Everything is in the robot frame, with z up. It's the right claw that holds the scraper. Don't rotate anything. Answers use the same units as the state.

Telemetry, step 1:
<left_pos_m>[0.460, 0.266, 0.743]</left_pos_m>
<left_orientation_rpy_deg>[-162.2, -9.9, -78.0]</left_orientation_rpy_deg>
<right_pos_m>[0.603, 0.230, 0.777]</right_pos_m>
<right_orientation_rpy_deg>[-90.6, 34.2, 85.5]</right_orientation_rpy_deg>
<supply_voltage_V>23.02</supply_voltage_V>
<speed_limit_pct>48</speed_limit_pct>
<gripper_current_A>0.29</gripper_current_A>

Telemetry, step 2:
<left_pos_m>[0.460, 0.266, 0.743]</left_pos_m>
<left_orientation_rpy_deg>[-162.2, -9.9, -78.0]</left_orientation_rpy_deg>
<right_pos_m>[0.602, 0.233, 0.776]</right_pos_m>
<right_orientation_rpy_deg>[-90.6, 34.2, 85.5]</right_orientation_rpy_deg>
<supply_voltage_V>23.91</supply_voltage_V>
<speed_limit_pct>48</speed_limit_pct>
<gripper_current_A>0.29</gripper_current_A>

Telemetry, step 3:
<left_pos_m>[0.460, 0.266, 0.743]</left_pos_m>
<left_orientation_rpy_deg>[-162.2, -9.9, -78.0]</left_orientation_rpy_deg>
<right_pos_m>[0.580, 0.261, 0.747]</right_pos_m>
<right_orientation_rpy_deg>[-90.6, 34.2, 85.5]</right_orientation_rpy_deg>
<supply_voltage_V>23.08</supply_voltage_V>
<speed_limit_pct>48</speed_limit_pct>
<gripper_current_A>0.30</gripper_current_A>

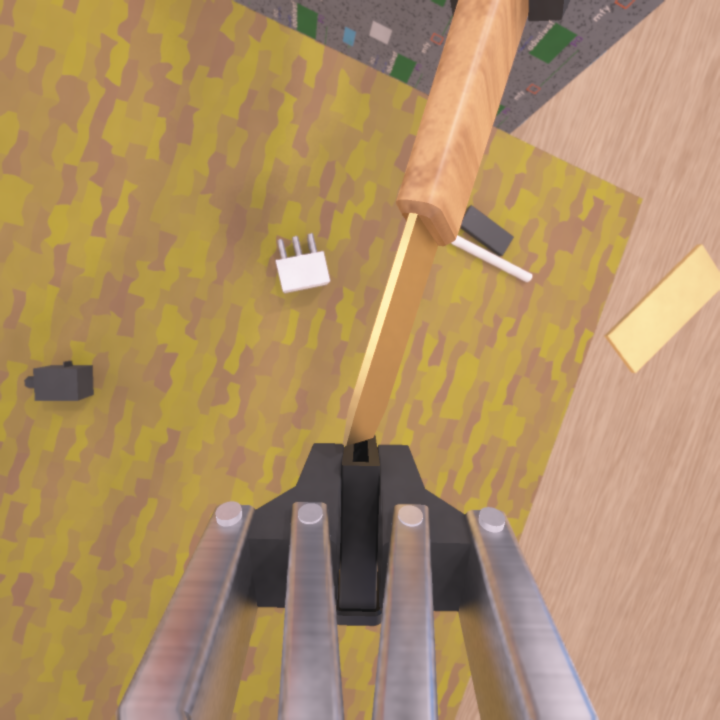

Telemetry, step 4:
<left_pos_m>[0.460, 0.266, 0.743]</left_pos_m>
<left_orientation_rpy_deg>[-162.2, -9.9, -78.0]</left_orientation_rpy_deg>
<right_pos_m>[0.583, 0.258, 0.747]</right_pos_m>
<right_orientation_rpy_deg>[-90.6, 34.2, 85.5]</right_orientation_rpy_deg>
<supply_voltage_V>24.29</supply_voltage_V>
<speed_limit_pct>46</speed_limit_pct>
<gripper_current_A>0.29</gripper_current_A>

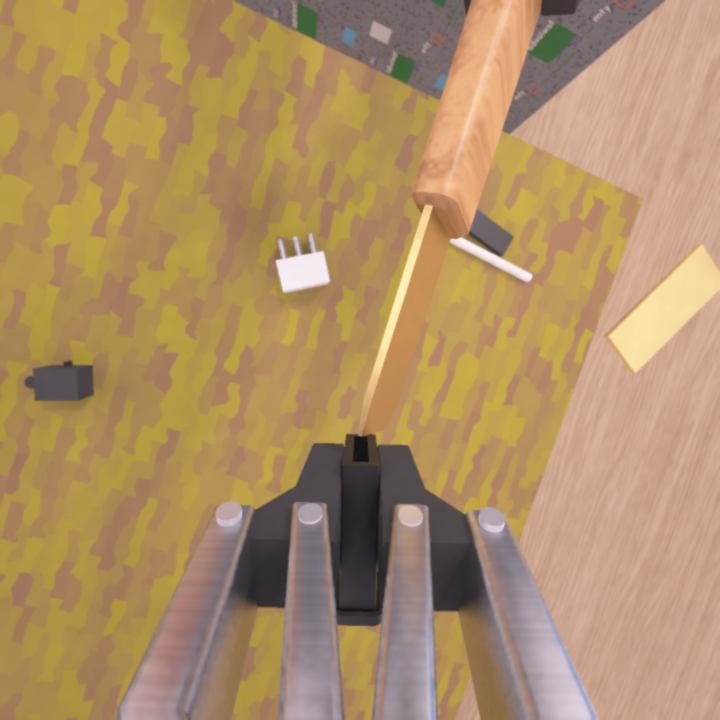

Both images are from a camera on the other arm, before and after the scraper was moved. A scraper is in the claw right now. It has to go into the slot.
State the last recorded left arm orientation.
[-162.2, -9.9, -78.0]

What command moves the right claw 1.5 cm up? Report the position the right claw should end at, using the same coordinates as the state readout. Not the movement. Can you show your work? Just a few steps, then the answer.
Now at [0.583, 0.258, 0.747]
Move by [0.000, 0.000, 0.015]
x: 0.583 + 0.000 = 0.583
y: 0.258 + 0.000 = 0.258
z: 0.747 + 0.015 = 0.762
=> [0.583, 0.258, 0.762]
